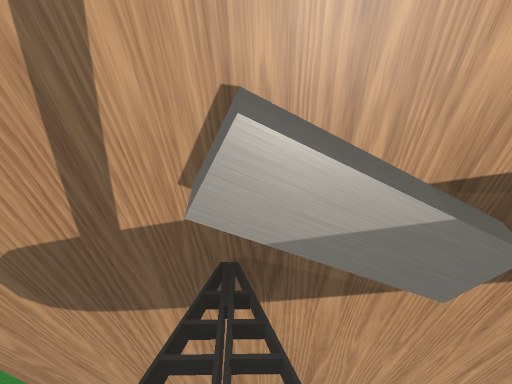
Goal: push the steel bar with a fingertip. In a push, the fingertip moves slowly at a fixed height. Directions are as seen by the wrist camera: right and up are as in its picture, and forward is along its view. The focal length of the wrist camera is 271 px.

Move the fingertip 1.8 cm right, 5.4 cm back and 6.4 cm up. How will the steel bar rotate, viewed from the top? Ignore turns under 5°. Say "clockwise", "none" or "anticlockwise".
clockwise
